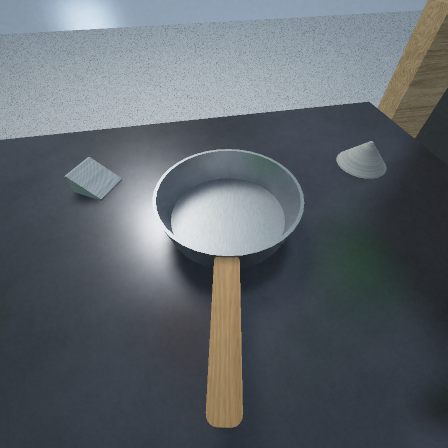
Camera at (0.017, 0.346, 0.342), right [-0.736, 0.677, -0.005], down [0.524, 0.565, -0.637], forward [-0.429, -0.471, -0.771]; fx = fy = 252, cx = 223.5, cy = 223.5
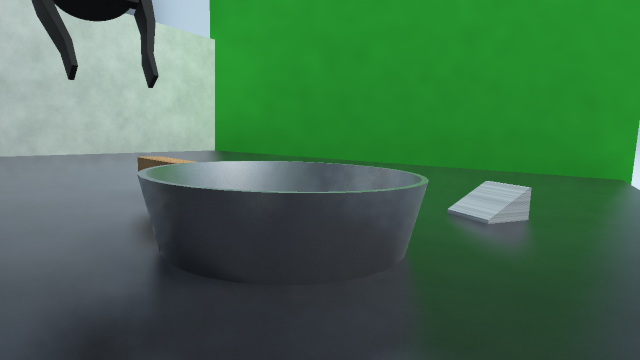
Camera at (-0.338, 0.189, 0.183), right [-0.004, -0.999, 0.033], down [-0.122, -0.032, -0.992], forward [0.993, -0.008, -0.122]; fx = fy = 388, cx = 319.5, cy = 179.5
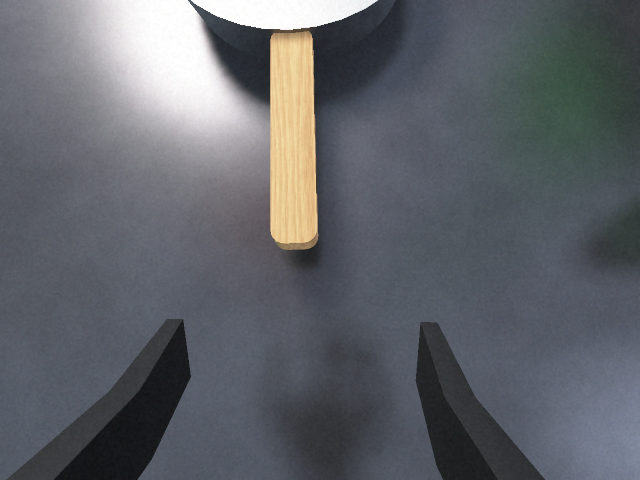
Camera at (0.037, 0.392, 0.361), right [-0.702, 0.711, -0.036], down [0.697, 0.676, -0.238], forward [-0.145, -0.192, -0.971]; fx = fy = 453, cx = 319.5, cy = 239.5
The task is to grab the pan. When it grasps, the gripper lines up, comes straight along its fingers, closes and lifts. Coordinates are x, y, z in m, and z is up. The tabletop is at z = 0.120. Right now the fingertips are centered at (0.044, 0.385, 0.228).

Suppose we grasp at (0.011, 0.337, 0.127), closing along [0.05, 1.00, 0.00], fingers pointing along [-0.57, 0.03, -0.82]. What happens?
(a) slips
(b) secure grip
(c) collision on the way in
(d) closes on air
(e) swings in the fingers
a
